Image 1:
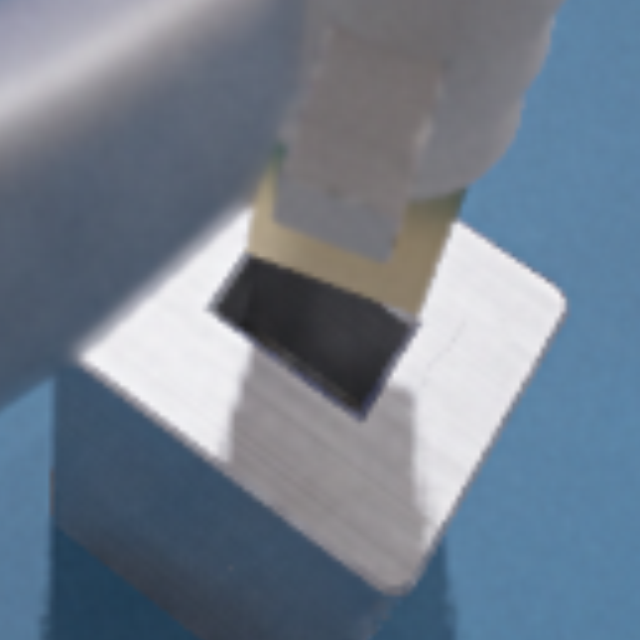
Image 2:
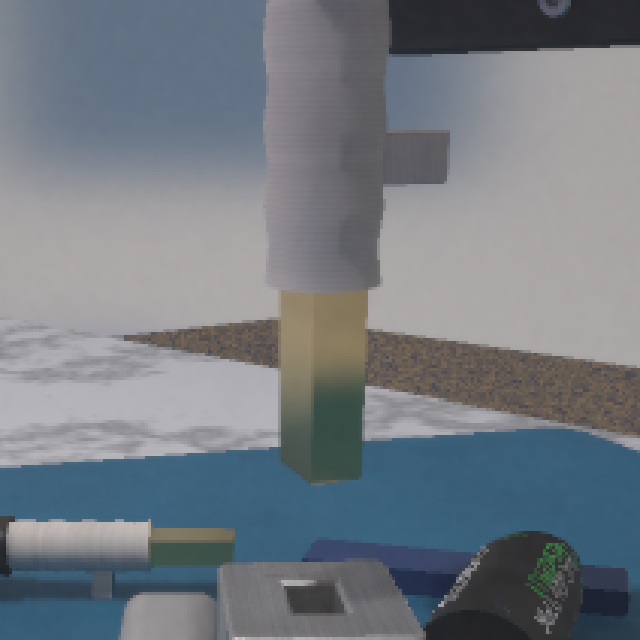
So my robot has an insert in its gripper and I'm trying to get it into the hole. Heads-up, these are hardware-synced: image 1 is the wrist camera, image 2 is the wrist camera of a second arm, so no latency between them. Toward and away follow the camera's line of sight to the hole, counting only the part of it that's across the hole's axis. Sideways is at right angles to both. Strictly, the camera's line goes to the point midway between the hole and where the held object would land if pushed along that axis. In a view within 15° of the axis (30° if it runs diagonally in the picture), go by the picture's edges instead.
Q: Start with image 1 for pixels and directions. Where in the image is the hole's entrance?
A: (313, 315)
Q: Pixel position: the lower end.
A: (346, 236)
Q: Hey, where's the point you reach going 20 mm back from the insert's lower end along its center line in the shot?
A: (390, 65)
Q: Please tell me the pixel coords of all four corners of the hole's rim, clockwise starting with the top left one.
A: (270, 225), (412, 323), (359, 411), (214, 307)
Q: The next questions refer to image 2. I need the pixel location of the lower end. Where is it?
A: (319, 469)
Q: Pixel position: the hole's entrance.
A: (315, 595)
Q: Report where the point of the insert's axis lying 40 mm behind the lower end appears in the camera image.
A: (326, 39)
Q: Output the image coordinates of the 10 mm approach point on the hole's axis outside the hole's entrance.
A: (318, 508)
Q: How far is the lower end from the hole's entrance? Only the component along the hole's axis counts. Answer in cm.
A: 1.42 cm
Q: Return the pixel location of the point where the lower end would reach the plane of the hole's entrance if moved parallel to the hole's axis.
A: (314, 595)
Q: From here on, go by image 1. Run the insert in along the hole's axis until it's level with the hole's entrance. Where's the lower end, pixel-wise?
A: (315, 316)
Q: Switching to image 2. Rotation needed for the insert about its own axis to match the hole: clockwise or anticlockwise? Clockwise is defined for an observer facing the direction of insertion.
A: Clockwise
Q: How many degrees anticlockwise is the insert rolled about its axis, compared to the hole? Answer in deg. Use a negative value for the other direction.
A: 14
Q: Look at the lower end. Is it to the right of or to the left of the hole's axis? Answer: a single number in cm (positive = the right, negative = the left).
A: 0.00
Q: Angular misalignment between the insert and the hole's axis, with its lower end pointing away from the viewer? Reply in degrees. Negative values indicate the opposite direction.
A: 3
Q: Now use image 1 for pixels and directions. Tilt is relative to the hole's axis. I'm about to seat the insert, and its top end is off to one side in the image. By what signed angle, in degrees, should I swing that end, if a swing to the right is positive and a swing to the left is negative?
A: 2°
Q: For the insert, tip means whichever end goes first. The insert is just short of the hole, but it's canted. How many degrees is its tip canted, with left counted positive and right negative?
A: -2°
